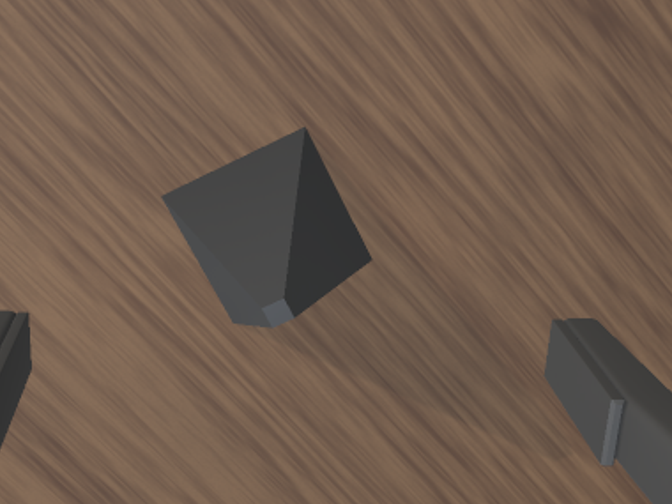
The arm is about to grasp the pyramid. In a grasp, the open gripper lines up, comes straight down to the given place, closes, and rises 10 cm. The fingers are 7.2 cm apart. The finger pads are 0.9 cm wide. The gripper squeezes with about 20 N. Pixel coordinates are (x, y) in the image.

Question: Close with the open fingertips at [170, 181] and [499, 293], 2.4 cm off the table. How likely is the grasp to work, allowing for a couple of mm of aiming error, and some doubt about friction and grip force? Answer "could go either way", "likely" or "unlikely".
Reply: unlikely
